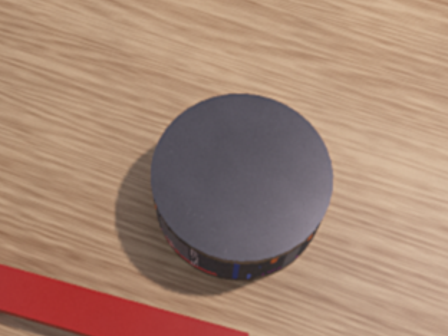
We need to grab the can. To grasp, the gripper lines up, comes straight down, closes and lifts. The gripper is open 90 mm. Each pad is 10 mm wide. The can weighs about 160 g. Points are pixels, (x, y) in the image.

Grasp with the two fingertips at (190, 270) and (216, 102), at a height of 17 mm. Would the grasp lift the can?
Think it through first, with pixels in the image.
Way in: clear.
The fingers overlap it by 18 mm from their tips.
Width at the pads: 80 mm
Once gripped, the pads press on it about 20° from head-on.
Weight: about 160 g
Center of mass: (239, 186), 18 mm horizontally from the middle of where it's gripped
The pads can hold that.
Answer: Yes
